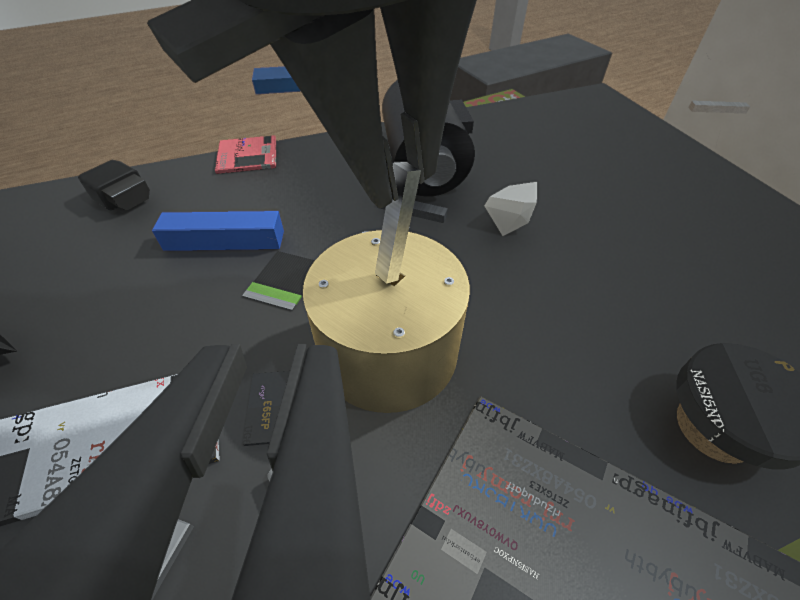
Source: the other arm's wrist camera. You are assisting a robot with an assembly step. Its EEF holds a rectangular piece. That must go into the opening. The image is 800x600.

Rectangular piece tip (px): (386, 276)
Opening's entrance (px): (390, 275)
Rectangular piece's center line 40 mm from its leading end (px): (405, 176)
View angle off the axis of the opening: 44 deg
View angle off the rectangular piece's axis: 58 deg
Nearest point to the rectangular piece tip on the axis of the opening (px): (390, 272)
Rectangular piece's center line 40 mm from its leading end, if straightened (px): (383, 188)
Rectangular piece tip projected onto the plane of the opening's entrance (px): (386, 279)
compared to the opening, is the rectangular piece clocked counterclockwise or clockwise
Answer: clockwise
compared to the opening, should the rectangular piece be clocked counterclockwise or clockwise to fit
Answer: counterclockwise
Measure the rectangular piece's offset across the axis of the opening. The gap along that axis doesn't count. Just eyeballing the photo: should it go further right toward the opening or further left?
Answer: It should go further right.
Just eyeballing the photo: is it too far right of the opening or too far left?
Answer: It's too far left.
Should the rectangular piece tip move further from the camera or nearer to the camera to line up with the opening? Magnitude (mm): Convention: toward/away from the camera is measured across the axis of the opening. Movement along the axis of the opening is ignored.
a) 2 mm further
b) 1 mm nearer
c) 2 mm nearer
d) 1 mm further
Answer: a
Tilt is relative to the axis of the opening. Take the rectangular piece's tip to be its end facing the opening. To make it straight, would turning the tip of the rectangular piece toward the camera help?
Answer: No
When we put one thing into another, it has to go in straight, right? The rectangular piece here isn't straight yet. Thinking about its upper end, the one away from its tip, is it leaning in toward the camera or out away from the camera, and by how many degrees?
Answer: Out away from the camera, 13 degrees.
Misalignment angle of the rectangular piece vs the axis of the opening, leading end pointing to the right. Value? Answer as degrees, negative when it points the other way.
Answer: -11
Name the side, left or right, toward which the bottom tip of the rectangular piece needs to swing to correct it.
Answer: right
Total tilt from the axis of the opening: 17 deg
